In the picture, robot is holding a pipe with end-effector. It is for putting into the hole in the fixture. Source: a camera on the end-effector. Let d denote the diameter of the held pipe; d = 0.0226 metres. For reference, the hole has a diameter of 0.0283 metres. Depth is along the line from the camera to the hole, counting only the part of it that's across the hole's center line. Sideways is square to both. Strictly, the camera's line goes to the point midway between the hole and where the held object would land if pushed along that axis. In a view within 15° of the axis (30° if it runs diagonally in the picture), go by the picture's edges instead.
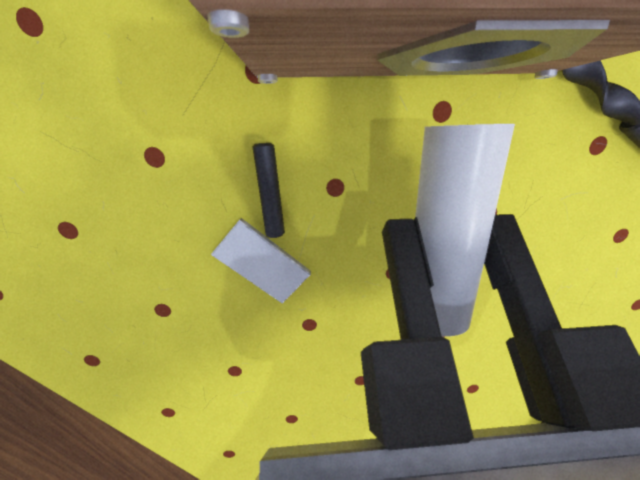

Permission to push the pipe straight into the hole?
Yes. It's lined up and straight, so guide it straight in.
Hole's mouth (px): (474, 58)
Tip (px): (467, 125)
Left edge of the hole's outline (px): (418, 65)
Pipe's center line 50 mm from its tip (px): (442, 280)
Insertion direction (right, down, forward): [-0.02, -0.92, -0.39]
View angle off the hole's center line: 80 degrees
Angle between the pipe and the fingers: 48 degrees
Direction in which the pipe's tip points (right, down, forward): [-0.02, -0.92, -0.39]

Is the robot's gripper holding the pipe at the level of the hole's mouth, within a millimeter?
No
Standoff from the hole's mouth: 16.1 mm
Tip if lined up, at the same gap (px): (464, 125)
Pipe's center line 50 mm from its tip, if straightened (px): (442, 280)
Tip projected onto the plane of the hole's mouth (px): (477, 57)
